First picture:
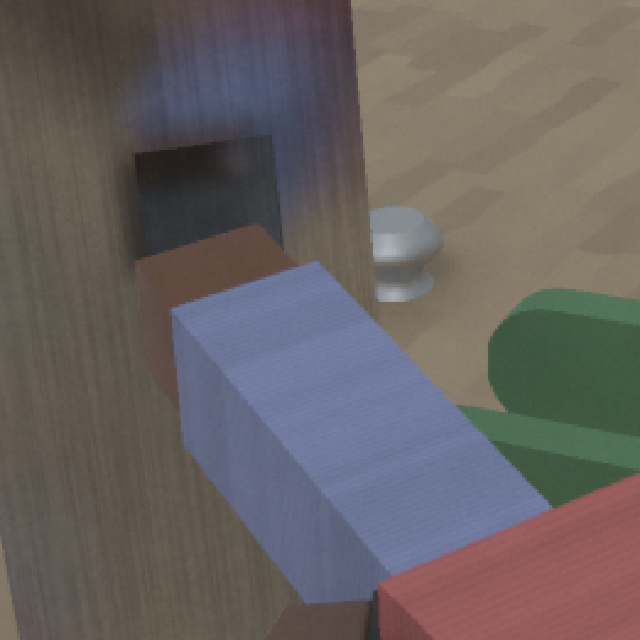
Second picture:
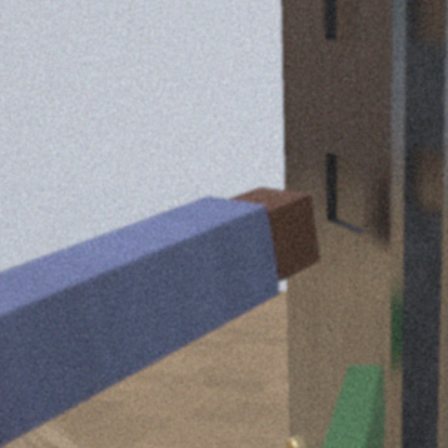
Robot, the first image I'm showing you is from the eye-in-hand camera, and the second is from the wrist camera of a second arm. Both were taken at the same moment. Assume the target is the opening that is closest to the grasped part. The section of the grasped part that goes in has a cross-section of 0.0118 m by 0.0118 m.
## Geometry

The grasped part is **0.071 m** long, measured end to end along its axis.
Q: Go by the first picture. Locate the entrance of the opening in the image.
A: x=210, y=205
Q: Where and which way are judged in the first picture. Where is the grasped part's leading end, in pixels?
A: x=199, y=293
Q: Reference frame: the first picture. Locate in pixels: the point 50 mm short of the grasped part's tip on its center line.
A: x=485, y=627
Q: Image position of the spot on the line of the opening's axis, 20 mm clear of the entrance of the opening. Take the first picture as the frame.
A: x=238, y=299
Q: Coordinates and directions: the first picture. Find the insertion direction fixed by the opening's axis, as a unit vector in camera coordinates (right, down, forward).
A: [-0.31, -0.38, 0.87]
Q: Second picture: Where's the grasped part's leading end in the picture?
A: x=292, y=222
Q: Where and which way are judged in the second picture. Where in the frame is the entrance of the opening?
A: x=343, y=192
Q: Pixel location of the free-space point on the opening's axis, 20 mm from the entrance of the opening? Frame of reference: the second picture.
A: x=230, y=206
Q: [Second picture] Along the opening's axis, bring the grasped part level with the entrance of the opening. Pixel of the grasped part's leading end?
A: x=336, y=215
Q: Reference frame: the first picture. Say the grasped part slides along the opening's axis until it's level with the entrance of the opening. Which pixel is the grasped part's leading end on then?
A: x=189, y=254
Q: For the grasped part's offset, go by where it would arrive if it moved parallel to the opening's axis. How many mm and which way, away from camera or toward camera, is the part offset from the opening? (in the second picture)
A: 4 mm away from the camera.
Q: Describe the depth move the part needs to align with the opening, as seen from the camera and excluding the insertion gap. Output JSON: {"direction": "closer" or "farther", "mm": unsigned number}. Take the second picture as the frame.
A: {"direction": "closer", "mm": 4}
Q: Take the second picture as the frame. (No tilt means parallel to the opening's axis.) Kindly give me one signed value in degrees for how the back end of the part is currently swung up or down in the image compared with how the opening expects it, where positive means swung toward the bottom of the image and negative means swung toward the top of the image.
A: +13°
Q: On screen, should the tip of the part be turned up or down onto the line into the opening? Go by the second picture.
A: down
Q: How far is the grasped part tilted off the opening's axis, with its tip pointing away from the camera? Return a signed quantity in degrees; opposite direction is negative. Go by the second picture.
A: +15
